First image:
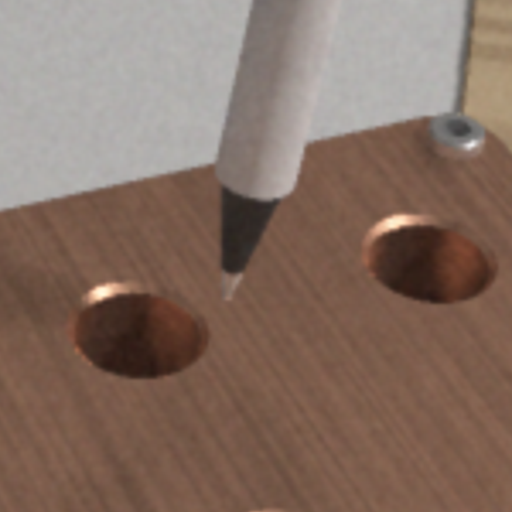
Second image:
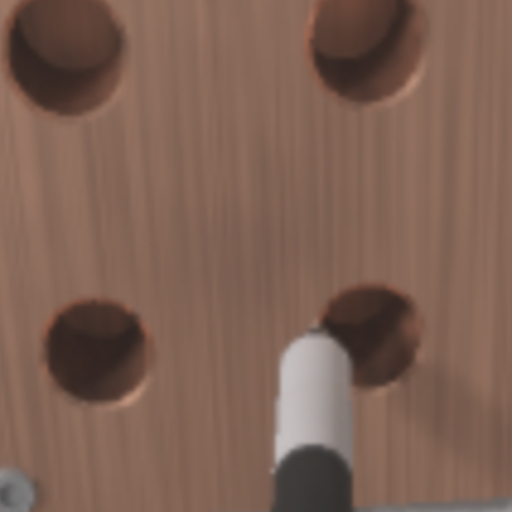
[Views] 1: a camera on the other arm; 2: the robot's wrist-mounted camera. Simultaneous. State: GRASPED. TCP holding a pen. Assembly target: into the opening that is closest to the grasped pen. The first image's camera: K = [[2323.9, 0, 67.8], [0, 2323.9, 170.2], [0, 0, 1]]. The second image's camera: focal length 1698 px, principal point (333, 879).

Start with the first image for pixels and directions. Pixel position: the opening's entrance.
(137, 329)
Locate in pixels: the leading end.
(225, 297)
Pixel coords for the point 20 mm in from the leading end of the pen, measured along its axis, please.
(262, 141)
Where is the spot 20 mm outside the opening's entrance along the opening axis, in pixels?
(152, 181)
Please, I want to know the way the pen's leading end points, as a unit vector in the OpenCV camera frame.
[-0.14, 0.80, 0.59]
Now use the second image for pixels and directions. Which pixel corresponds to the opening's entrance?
(370, 340)
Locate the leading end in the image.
(316, 324)
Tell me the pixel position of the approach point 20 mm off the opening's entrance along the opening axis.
(389, 397)
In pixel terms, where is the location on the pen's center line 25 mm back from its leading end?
(315, 398)
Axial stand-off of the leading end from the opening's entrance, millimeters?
6.2 mm
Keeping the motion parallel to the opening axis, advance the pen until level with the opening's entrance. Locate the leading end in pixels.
(312, 307)
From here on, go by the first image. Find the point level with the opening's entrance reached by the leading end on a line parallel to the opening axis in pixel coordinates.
(219, 341)
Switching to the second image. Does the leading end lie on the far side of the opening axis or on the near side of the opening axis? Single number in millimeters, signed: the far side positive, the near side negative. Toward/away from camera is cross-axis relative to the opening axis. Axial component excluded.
-6.4
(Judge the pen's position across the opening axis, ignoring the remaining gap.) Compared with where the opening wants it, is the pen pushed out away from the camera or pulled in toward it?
Pulled in
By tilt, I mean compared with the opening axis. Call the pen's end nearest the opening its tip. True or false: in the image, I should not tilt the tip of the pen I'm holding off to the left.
False
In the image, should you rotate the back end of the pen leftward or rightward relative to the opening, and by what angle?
Rightward, 5.4°
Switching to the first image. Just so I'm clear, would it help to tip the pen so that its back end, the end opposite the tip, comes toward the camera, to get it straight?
Yes
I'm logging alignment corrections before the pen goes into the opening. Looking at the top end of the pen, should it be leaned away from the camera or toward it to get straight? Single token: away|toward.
toward
